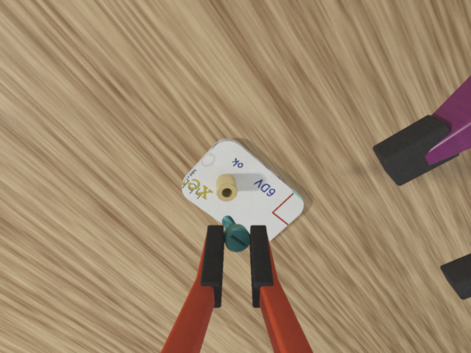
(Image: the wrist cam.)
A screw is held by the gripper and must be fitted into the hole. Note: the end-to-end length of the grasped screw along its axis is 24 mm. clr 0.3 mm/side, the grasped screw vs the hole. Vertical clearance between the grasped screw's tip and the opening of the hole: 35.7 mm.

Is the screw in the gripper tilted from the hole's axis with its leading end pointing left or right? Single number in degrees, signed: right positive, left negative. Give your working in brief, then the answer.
Leading end at (227, 220)
20 mm back along its center line: (236, 237)
If it were straight, that would be at (229, 246)
The difference has a component of 7.5 px right
At about 2.27 px/mm, that's 7.5 / 2.27 = 3.3 mm
Its tail end leans asin(3.3 / 20) = 9° that way, so its leading end points left
Answer: -9

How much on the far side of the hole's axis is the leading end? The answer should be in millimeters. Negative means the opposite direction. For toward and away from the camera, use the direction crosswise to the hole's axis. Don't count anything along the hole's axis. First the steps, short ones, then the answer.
Leading end at (227, 220), hole at (227, 192)
Gap along the axis ≈ 35.7 mm
Pushed straight in, it lands at (224, 188)
Its miss has a component of 5.0 px toward the camera
Scale that way ≈ 1.44 px/mm
Offset = 5.0 / 1.44 = 3.5 mm
Answer: -3.5

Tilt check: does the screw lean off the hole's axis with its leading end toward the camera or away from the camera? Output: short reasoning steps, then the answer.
Leading end at (227, 220)
20 mm back along its center line: (236, 237)
If it were straight, that would be at (229, 246)
The difference has a component of 7.3 px toward the camera
At about 1.84 px/mm, that's 7.3 / 1.84 = 4.0 mm
Its tail end leans asin(4.0 / 20) = 12° that way, so its leading end points away from the camera
Answer: Away
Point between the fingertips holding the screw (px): (236, 236)
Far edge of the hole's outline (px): (227, 197)
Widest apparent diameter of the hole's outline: 11 px
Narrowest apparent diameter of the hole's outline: 9 px
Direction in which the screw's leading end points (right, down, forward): [-0.23, -0.21, 0.95]
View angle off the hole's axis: 28°
